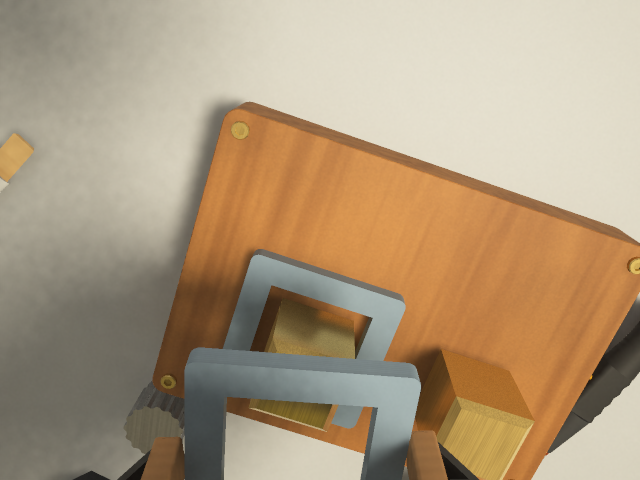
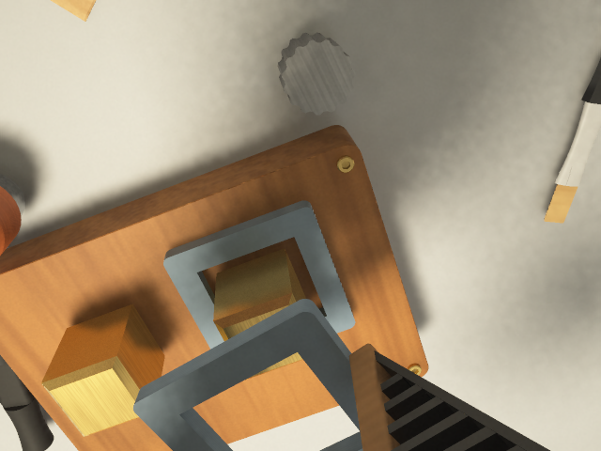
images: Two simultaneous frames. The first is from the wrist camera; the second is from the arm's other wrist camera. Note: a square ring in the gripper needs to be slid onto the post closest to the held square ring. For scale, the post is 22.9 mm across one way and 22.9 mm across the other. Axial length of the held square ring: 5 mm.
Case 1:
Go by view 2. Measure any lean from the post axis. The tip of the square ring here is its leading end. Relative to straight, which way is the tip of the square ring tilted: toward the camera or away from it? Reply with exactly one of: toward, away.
away
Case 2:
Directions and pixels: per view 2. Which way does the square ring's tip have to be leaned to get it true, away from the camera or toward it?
Toward
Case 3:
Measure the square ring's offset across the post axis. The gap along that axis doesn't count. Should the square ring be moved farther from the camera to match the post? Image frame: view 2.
No
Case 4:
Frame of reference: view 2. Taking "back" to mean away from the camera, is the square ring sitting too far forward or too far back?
too far back
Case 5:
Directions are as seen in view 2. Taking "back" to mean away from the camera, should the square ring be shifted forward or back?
forward
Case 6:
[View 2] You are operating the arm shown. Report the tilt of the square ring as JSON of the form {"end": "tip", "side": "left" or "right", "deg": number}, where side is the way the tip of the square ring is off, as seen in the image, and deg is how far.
{"end": "tip", "side": "right", "deg": 5}
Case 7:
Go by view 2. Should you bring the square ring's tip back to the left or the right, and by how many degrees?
The left, 5°
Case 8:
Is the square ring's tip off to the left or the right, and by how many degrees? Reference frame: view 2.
The right, 5°
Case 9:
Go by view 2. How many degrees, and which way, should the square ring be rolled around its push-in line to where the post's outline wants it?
13° clockwise.
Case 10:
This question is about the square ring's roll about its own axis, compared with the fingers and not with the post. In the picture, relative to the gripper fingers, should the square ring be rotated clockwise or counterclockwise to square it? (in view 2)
It should be rotated counterclockwise.
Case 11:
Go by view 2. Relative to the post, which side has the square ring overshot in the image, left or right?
Right
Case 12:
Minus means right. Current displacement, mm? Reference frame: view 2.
-1 mm
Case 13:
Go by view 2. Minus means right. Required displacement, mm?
1 mm
